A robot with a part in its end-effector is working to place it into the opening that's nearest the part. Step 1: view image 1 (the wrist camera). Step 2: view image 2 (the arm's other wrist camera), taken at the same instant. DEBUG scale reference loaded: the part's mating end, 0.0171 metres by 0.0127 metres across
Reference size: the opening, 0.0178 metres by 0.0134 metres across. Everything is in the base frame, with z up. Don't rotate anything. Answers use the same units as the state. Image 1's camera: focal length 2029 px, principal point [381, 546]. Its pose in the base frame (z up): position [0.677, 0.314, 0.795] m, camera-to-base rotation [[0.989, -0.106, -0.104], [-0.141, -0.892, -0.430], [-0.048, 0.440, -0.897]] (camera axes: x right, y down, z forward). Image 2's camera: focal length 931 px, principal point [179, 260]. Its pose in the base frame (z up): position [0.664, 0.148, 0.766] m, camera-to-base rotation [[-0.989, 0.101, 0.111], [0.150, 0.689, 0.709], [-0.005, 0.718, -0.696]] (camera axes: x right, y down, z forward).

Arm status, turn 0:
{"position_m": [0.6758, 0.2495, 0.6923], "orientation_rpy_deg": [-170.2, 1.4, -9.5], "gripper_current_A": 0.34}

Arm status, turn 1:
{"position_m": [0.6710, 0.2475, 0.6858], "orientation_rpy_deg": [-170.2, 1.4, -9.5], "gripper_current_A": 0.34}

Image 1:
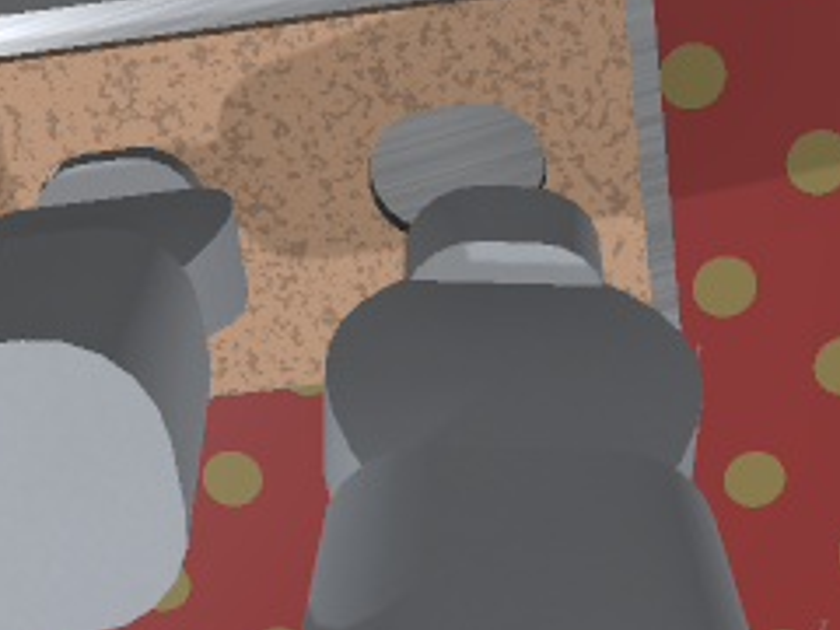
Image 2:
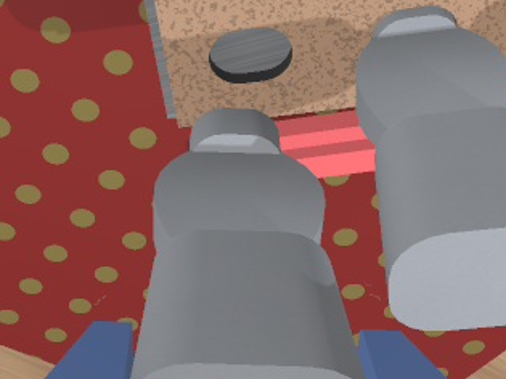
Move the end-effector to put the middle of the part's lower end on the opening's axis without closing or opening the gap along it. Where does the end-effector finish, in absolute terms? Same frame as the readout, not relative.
[0.6666, 0.2475, 0.6858]
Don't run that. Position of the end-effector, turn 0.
[0.6758, 0.2495, 0.6923]
